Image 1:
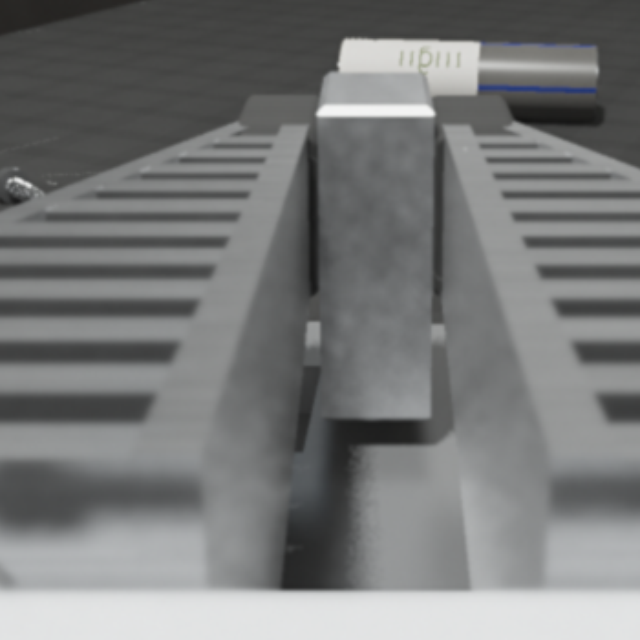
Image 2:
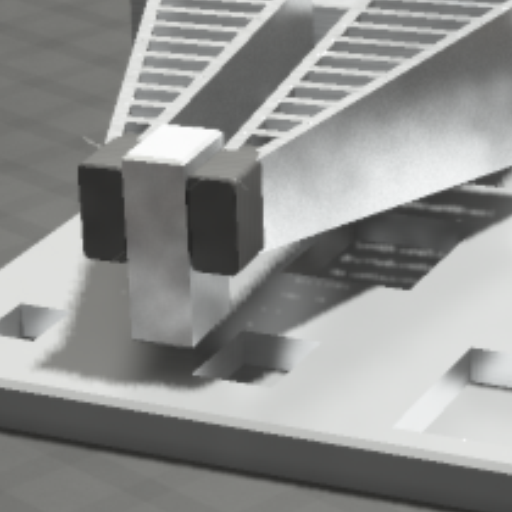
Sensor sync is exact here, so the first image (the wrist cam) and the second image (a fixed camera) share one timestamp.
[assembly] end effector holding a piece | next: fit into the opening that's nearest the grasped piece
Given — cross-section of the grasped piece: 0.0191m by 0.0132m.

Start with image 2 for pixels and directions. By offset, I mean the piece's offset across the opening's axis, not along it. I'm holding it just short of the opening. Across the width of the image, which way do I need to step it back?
To the right.
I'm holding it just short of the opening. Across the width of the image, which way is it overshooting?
To the left.
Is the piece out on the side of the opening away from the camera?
Yes
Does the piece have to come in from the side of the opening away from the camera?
Yes
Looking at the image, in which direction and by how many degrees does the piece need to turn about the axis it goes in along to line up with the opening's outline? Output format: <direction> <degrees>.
clockwise 3.2
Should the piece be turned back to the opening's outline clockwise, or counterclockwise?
clockwise
